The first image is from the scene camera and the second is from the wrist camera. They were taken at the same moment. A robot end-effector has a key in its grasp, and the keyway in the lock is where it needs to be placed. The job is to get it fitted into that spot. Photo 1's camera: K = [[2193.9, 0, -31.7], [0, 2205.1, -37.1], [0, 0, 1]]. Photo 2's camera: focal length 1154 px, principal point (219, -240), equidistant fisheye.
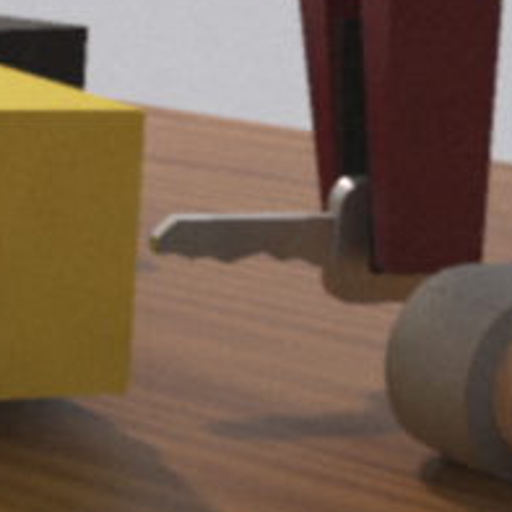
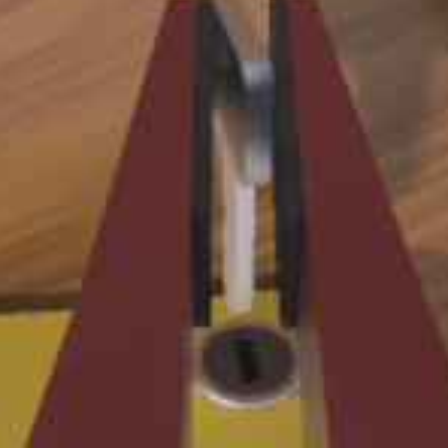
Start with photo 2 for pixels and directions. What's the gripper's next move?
Turn the key 6° clockwise, as seen from its back end. Shift the key 2.1 mm right. Then push it straight in.
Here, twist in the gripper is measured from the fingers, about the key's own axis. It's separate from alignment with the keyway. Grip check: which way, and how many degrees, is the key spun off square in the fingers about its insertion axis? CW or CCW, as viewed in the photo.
CCW 15°
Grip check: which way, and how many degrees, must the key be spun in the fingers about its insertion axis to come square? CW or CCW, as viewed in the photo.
CW 15°
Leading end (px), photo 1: (153, 243)
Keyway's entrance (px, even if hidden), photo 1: (77, 248)
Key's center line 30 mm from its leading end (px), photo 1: (326, 240)
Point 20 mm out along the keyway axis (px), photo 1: (197, 246)
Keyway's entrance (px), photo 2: (248, 360)
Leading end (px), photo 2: (235, 305)
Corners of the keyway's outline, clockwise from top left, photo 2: (233, 340), (253, 337), (263, 380), (243, 383)
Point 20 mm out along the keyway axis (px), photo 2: (250, 274)
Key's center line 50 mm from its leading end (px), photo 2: (238, 27)
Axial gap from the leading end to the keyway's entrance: 13.5 mm
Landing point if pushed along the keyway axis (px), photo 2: (234, 362)
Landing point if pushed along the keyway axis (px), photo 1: (71, 245)
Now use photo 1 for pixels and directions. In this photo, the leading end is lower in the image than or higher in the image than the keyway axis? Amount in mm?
Higher, 0.4 mm
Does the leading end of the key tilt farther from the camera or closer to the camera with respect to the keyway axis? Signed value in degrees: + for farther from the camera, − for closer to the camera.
0
